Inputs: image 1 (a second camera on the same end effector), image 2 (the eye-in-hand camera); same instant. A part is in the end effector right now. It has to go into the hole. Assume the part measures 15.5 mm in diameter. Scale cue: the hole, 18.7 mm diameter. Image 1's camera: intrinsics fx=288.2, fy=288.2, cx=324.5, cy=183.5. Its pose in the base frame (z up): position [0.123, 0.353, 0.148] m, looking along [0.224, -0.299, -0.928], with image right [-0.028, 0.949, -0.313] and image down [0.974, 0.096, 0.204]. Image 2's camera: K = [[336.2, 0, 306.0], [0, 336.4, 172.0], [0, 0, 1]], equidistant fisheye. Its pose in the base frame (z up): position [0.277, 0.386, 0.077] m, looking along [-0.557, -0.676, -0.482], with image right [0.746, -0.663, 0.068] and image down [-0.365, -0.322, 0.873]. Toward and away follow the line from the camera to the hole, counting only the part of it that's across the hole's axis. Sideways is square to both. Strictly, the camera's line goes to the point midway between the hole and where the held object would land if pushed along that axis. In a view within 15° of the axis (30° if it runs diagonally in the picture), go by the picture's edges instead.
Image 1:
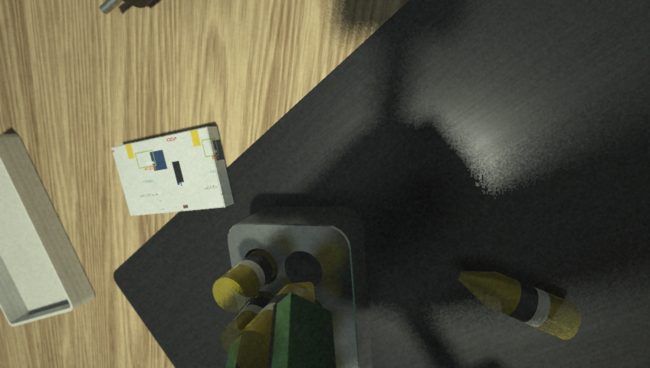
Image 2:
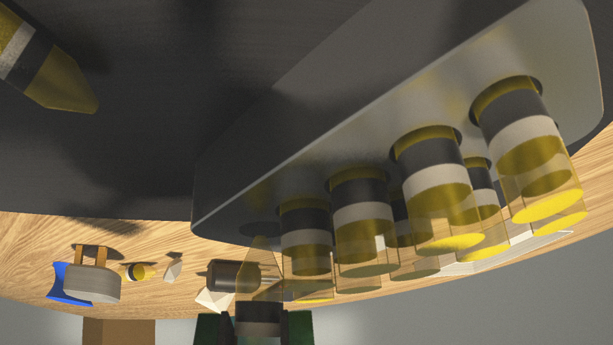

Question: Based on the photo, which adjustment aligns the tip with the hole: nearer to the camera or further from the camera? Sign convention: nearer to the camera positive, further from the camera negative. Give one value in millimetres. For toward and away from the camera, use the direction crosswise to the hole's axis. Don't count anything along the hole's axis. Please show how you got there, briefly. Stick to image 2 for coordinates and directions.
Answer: Image 2: tip at (261, 236), hole at (263, 230)
Image 1: tip at (309, 285), hole at (303, 270)
Let g be the gap along the axis, d the offset away from image 2's camera, and s the offset to the right in image 2
s ≈ -1.0 mm
In image 2 it looks 2.2 mm out along the axis: 0.94 g + 0.33 d = 2.2
In image 1 it looks 6.5 mm across the axis (right is positive): -0.97 d - 0.25 s = 6.5
Solving: g = 4.6 mm, d = -6.4 mm
Answer: -6.4

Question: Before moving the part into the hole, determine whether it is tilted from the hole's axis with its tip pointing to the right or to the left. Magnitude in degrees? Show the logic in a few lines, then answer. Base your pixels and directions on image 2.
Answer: Tip at (261, 236)
30 mm back along its center line: (258, 325)
If it were straight, that would be at (263, 325)
The difference has a component of 5.1 px to the left
At about 3.15 px/mm, that's 5.1 / 3.15 = 1.6 mm
Its tail end leans asin(1.6 / 30) = 3° that way, so its tip points to the right
Answer: 3° right

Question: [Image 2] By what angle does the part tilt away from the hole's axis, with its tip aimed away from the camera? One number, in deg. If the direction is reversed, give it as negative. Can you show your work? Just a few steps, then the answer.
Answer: If it were straight, the part would be seen about 72° from end-on
It's seen about 75° from end-on
Its tail end leans 75 - 72 = 3° further from the camera, so its tip points nearer to the camera
Answer: -3
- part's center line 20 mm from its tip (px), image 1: (290, 310)
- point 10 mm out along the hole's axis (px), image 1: (293, 281)
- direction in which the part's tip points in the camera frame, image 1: [0.31, -0.13, 0.94]
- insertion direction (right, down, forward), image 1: [0.31, -0.20, 0.93]
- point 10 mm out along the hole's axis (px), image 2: (264, 257)
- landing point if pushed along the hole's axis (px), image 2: (260, 224)
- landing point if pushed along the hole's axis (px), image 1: (313, 280)
